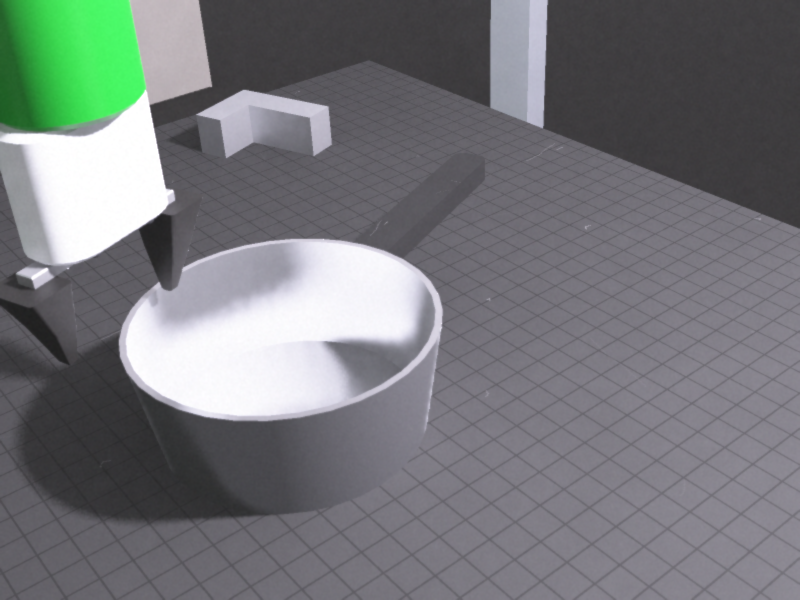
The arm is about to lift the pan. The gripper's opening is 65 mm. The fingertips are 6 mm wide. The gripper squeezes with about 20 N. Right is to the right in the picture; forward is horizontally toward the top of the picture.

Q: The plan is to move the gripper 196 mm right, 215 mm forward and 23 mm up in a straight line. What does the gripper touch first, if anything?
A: Nothing
